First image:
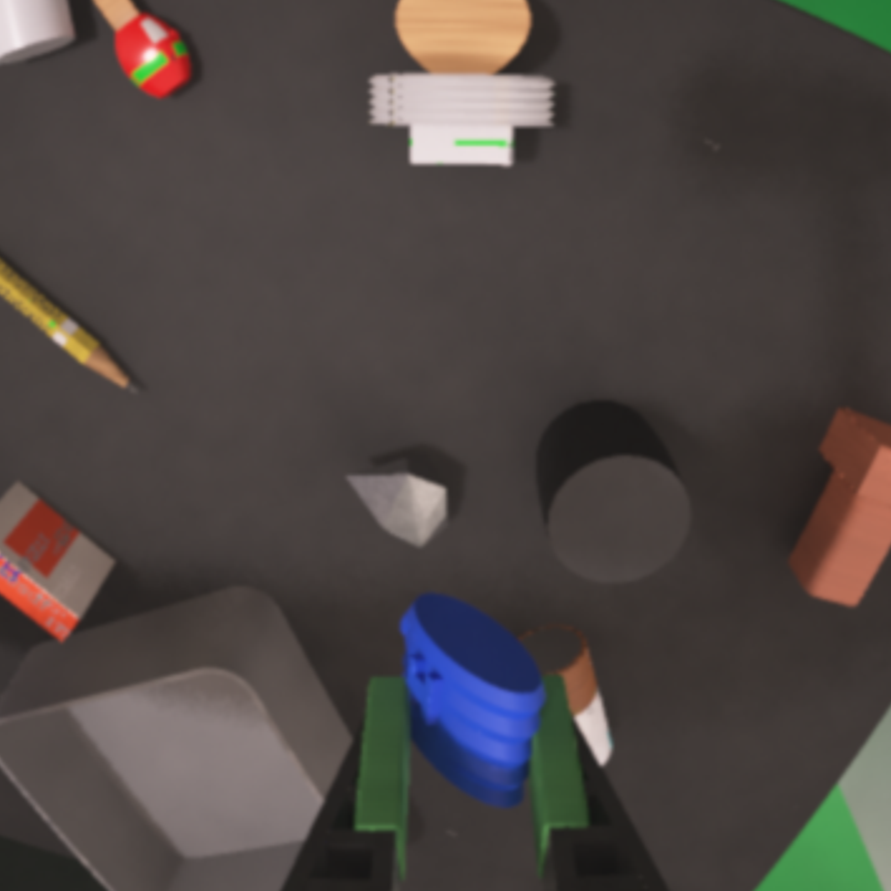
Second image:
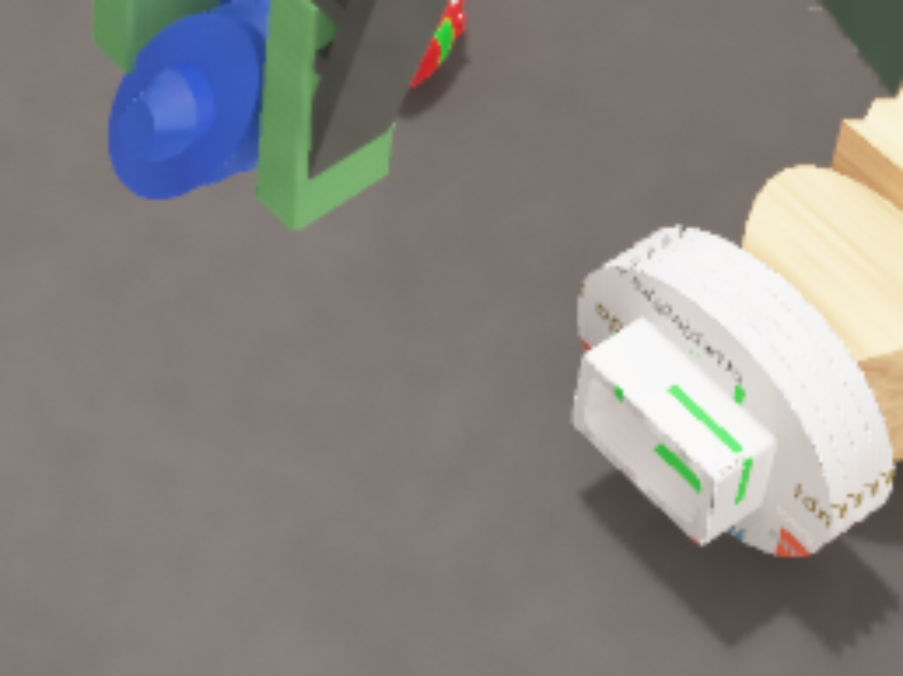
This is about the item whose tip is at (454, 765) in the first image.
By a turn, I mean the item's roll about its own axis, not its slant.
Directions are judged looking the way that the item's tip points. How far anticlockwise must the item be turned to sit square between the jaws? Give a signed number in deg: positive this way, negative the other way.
-27
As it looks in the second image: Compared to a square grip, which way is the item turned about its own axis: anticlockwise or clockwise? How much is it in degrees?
27° clockwise
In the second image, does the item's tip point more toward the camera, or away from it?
Toward
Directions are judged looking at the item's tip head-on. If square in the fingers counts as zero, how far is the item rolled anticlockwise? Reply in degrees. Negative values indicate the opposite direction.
-27
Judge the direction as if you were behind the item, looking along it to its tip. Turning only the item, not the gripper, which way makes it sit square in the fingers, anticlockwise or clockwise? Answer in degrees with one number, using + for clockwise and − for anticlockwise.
27
